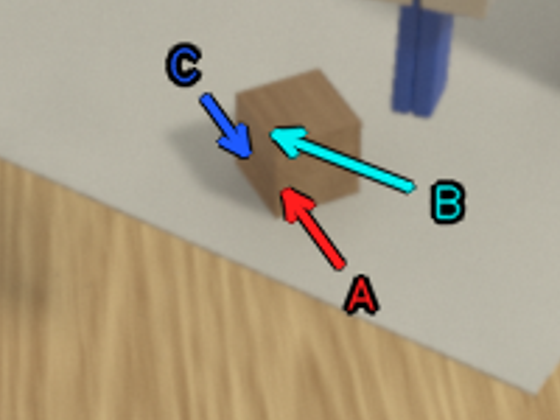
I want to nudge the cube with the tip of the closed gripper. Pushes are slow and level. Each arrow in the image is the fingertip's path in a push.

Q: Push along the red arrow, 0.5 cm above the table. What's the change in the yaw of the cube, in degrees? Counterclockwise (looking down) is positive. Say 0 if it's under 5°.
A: -32

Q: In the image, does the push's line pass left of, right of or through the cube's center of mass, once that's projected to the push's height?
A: Left of it

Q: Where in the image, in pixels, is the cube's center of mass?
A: (297, 143)

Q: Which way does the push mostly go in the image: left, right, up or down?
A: up

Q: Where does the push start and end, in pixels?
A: From (339, 264) to (287, 193)
